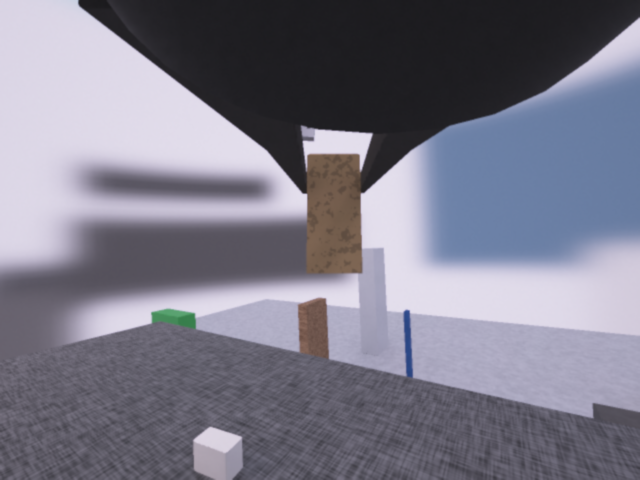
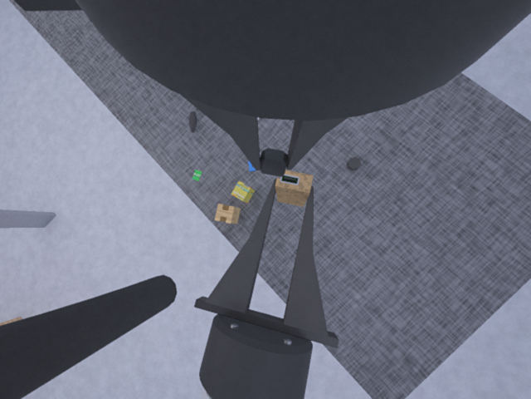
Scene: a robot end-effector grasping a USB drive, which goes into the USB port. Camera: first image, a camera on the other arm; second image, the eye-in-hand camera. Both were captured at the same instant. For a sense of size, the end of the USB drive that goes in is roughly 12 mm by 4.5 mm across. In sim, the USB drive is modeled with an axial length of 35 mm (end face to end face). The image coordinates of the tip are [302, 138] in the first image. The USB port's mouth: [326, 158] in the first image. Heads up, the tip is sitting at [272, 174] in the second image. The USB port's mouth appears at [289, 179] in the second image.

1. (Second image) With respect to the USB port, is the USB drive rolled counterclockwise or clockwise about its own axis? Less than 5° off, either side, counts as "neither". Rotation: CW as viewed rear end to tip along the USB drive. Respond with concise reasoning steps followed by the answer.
Across its tip, its midline runs from [264, 172] to [280, 175]
Matched to the USB port, that would run from [264, 172] to [280, 176]
So it's rolled about 2° counterclockwise
Final answer: neither

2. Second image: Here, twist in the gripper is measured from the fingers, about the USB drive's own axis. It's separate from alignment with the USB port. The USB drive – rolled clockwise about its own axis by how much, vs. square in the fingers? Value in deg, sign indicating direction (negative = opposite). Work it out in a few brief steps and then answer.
Across its tip, its midline runs from [264, 172] to [280, 175]
Square in the fingers, that would run from [264, 174] to [281, 174]
So it's rolled about 12° clockwise
Final answer: 12

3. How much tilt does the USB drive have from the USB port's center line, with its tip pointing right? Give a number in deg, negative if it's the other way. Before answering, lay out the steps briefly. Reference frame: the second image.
Tip at [272, 174]
30 mm back along its center line: [274, 158]
If it were straight, that would be at [269, 158]
The difference has a component of 4.2 px right
At about 1.7 px/mm, that's 4.2 / 1.7 = 2.5 mm
Its rear end leans asin(2.5 / 30) = 5° that way, so its tip points left
Final answer: -5
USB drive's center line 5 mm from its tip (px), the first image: [303, 130]
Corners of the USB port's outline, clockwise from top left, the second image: [282, 174], [298, 178], [297, 184], [281, 180]
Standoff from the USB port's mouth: 9.8 mm
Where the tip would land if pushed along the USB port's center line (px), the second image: [273, 178]
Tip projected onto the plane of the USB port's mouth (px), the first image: [302, 156]
